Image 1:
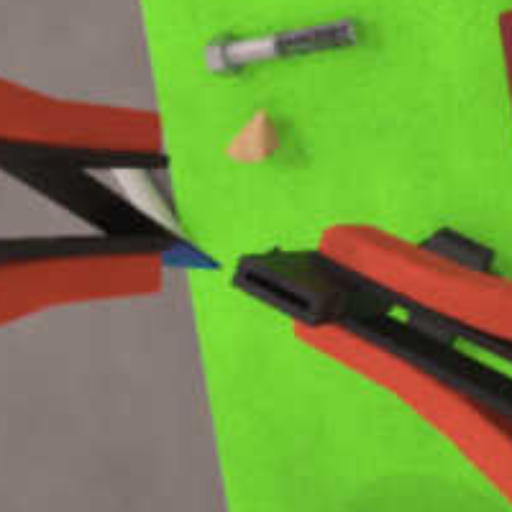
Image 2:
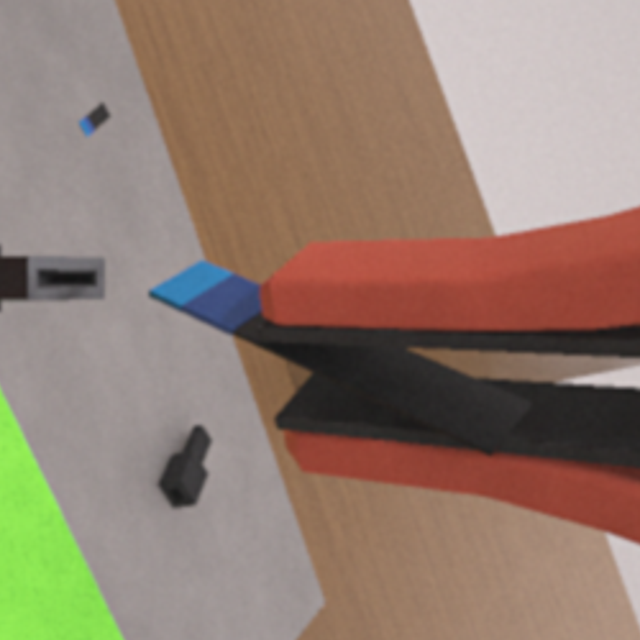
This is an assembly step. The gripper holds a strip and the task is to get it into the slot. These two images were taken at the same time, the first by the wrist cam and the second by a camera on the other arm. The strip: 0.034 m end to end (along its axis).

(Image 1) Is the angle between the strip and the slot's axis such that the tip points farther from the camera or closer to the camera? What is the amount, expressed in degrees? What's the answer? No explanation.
farther, 11°
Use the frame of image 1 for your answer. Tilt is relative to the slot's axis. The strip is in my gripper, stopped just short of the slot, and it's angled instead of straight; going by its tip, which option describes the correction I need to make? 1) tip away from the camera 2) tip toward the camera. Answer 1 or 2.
2
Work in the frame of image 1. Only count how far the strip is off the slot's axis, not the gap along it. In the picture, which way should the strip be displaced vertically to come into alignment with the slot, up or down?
Down
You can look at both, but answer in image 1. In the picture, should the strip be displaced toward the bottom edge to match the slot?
Yes
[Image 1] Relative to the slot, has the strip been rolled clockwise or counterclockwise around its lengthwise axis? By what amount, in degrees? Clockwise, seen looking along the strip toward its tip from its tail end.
counterclockwise, 21°
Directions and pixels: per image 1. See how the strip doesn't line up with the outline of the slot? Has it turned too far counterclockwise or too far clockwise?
counterclockwise
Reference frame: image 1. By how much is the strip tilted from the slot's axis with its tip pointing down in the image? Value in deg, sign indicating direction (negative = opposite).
19
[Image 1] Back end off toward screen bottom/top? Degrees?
Toward screen top, 19°
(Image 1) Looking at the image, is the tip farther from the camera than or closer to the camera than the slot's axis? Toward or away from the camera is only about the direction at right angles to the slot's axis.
farther
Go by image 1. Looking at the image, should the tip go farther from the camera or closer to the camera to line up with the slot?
closer
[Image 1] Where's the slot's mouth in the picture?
(275, 290)
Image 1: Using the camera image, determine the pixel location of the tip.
(187, 265)
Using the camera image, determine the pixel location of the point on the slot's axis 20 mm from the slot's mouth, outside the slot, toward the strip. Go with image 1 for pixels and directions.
(180, 303)
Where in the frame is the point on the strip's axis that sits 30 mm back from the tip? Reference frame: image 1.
(52, 177)
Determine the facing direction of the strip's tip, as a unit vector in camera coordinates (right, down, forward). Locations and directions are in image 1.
[0.46, 0.34, 0.82]
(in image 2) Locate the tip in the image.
(175, 277)
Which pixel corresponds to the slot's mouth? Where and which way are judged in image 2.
(68, 278)
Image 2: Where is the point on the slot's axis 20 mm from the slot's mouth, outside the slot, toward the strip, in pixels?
(249, 278)
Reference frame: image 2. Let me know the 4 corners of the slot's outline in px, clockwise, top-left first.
(38, 272), (96, 272), (96, 284), (38, 284)
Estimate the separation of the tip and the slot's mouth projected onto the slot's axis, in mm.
7.3 mm
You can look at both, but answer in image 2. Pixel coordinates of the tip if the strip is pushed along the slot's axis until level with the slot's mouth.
(117, 277)
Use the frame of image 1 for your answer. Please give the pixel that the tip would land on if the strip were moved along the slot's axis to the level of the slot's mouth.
(220, 262)
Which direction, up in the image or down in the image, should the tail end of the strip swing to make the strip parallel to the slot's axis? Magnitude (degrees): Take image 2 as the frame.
up, 22°
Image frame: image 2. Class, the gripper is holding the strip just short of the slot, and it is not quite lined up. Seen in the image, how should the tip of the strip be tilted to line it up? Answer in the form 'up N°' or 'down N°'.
down 22°
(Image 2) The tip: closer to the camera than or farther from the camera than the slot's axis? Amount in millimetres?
farther, 9.0 mm
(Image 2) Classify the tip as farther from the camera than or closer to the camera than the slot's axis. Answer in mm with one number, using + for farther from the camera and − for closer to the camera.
9.0
